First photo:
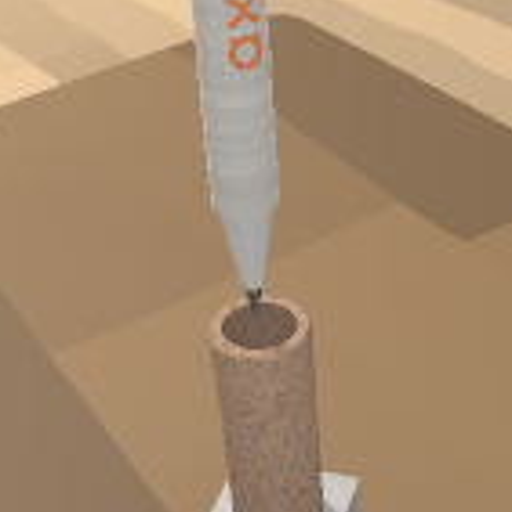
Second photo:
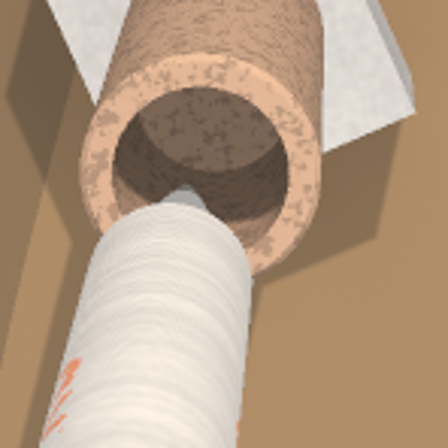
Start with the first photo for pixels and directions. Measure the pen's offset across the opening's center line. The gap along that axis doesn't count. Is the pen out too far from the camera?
No
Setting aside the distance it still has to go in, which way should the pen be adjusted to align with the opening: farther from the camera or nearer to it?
Farther
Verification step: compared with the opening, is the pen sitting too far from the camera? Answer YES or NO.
NO
